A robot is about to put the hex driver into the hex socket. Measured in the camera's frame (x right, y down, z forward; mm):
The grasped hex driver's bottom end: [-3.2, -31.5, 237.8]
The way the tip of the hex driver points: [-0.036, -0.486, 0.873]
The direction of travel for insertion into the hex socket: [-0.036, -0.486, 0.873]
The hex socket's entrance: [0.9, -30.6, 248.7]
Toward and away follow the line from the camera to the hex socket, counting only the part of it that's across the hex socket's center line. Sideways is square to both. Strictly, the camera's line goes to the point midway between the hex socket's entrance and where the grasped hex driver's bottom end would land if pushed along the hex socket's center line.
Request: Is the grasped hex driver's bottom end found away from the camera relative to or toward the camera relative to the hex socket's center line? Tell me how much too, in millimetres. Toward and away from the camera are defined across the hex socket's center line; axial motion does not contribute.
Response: Toward, 6.3 mm

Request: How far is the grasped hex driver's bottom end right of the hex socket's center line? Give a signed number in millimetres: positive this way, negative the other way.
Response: -3.9

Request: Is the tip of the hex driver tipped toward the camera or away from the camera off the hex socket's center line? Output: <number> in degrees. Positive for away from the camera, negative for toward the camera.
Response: 0
